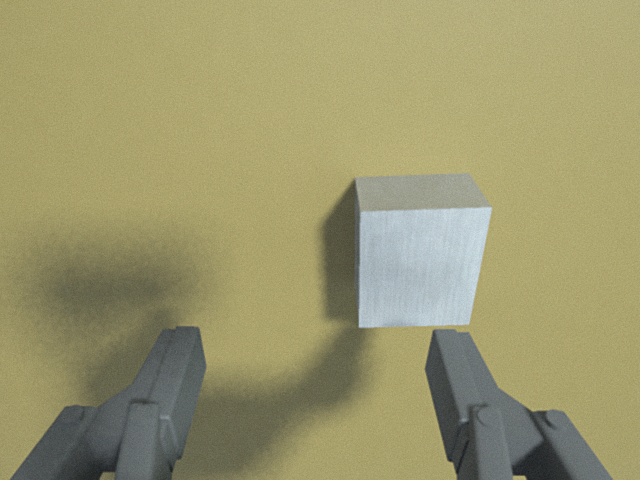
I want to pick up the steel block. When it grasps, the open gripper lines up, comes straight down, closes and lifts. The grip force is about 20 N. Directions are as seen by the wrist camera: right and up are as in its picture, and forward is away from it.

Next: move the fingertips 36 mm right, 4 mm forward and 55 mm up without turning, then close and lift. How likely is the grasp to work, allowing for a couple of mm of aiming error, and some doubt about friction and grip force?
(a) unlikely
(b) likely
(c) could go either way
a

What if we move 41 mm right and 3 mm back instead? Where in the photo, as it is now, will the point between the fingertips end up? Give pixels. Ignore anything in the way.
(461, 350)

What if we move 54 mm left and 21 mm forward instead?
(153, 332)

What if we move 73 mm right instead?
(572, 348)
